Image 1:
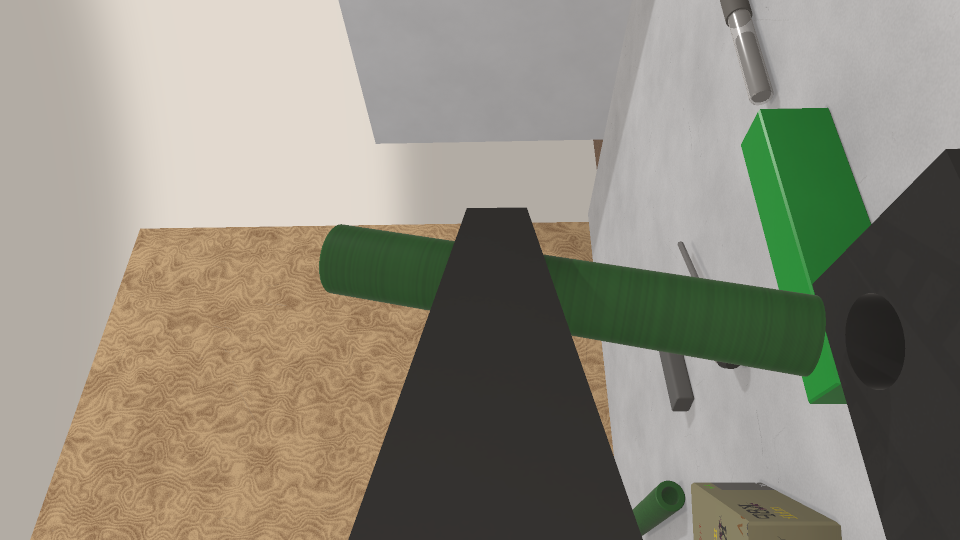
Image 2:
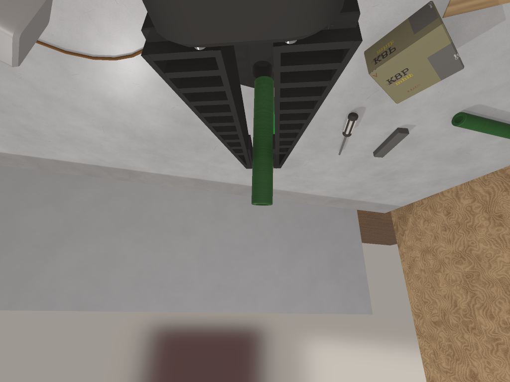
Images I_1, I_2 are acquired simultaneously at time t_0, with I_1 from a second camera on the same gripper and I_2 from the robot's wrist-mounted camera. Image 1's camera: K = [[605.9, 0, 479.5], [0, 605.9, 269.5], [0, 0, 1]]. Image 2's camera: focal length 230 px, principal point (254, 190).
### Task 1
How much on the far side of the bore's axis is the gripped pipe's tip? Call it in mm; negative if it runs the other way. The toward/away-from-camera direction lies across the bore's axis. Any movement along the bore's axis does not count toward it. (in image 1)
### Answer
3.5
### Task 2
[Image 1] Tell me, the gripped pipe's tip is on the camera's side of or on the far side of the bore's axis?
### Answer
far side
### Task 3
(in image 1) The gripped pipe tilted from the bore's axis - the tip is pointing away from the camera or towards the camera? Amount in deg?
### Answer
towards, 9°
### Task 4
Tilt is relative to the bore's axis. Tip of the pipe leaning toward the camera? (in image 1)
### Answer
Yes
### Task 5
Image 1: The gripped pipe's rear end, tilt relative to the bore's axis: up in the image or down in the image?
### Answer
up
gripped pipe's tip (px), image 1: (809, 335)
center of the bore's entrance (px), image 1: (872, 341)
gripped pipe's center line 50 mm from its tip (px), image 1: (575, 297)
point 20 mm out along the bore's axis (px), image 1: (774, 342)
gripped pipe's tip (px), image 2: (264, 82)
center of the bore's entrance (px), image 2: (262, 70)
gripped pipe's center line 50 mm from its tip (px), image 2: (263, 135)
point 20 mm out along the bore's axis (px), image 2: (261, 86)
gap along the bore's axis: 11.0 mm
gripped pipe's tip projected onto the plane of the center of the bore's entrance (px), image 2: (264, 73)
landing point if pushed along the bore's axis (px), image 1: (862, 335)
